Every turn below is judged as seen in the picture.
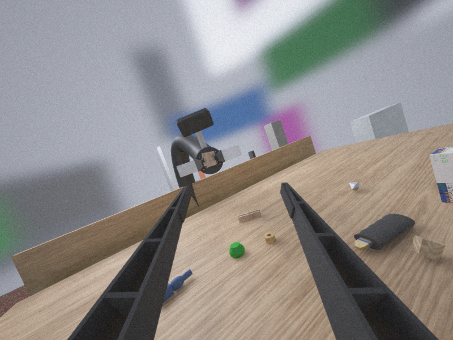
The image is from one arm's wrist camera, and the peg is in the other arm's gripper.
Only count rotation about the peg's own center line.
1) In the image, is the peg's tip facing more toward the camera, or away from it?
toward
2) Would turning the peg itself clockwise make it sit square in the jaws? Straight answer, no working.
no
